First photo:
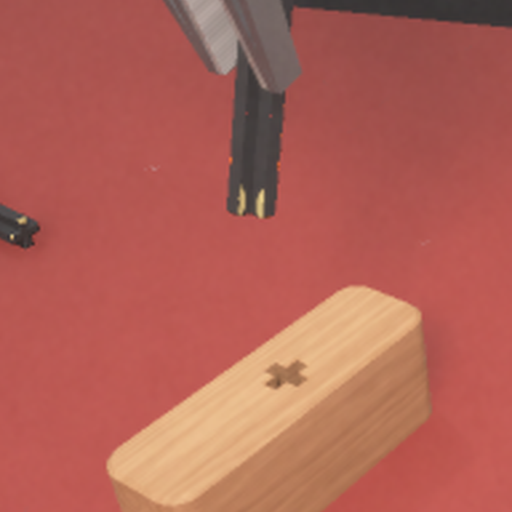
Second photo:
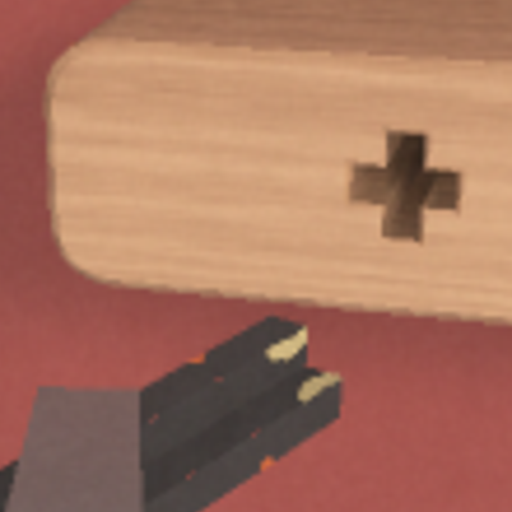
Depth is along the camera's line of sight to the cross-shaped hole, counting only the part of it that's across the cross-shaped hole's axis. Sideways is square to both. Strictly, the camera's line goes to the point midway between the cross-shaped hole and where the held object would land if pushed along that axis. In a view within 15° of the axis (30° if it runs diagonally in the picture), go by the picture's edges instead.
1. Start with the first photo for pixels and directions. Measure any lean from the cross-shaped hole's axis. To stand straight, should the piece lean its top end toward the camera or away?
toward
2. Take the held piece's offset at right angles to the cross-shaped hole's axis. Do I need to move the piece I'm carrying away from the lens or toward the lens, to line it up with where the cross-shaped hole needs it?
I need to move it toward the lens.
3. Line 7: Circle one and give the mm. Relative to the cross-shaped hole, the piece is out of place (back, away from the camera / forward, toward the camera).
Back, away from the camera, 3 mm
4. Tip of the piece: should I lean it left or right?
Right.
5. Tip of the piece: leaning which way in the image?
Left
